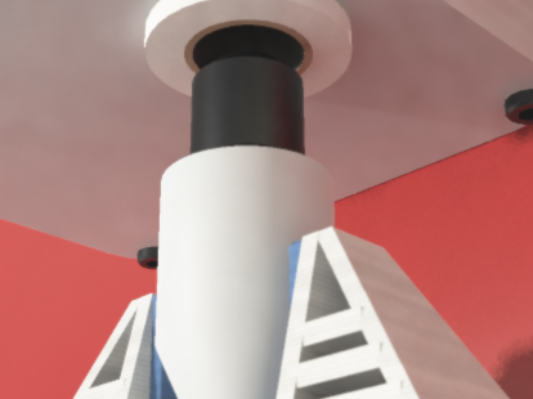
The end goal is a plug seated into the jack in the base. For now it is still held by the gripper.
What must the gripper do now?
It's lined up and straight, so push it straight in.

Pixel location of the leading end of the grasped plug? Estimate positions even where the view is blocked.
[247, 71]

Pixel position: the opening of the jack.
[248, 55]

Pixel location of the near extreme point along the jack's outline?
[248, 24]

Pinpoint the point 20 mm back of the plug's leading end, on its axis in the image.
[247, 237]

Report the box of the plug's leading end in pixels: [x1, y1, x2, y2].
[209, 51, 286, 91]

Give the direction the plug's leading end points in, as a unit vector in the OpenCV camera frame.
[-0.01, -0.92, 0.40]

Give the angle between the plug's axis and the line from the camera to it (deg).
59

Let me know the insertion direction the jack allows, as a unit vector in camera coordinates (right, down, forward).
[-0.01, -0.92, 0.40]

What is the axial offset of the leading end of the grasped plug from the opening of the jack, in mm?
2

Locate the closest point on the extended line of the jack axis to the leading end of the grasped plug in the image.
[248, 72]

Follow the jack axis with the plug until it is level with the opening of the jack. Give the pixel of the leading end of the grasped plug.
[247, 55]
